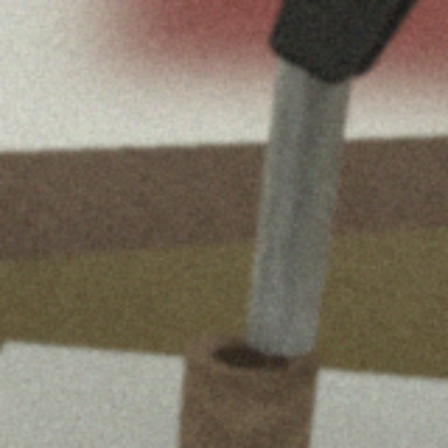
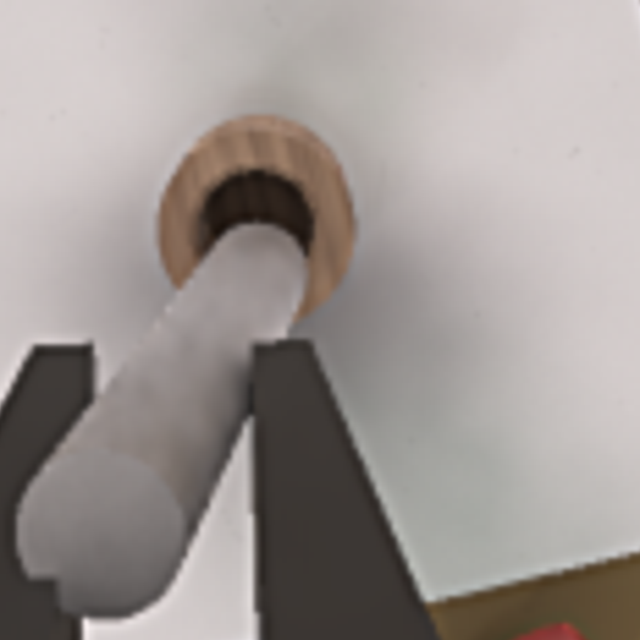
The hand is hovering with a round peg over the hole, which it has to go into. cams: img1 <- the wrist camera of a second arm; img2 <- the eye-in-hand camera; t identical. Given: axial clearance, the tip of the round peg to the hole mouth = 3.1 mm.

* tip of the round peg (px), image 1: (280, 340)
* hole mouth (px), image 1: (252, 353)
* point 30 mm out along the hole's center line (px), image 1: (269, 176)
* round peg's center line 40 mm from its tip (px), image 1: (310, 100)
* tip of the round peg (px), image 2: (257, 272)
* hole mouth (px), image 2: (255, 229)
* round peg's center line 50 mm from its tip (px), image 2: (180, 401)
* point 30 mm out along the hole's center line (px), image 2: (248, 275)
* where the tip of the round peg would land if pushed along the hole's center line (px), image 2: (258, 268)
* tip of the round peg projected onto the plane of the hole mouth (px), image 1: (278, 357)

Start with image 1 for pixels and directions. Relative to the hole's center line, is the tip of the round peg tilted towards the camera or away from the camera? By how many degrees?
away, 6°

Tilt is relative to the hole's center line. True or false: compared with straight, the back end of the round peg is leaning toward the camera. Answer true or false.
true

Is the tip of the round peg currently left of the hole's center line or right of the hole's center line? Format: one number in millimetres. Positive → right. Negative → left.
4

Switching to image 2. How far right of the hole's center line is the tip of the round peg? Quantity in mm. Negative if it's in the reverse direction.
0

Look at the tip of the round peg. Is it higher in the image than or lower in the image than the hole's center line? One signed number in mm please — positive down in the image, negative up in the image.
4
